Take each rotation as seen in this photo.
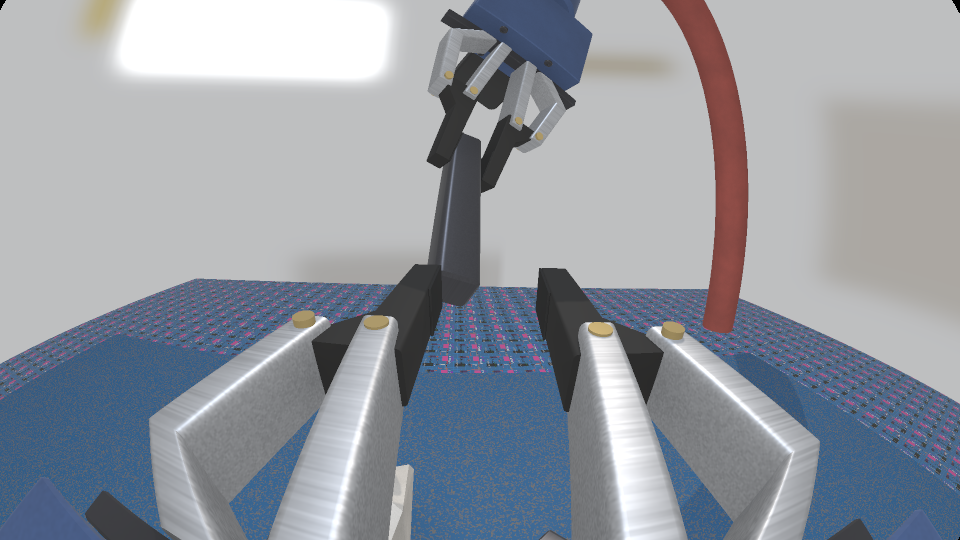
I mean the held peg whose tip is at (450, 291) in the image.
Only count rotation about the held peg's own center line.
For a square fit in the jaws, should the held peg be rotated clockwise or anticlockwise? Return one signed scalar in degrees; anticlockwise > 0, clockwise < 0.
-12
